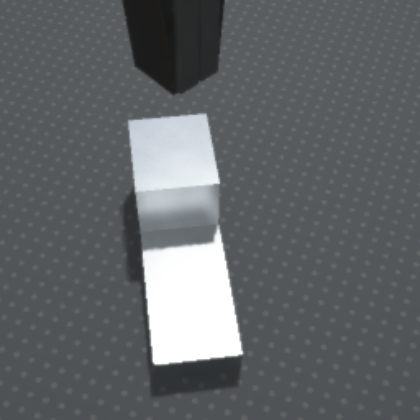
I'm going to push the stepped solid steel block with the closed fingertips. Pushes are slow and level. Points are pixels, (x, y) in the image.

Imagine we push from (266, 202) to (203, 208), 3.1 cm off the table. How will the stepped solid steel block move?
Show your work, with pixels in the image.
In the image, it goes mostly left.
The center of mass is at (179, 222). Projected to the push's height, it's at (178, 209).
The push's line passes through the center of mass.
Pushing left, through the center of mass, slides it with almost no turn.
Answer: It slides along with almost no turn.
